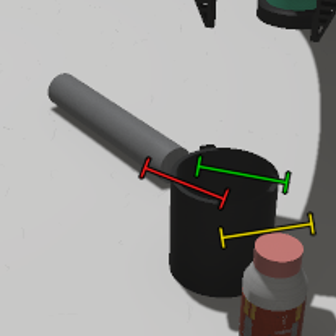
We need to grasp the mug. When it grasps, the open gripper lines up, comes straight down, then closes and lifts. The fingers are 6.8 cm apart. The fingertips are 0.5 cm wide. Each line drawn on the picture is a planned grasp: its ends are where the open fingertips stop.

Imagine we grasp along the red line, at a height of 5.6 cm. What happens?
It's held firmly, and lifts cleanly.
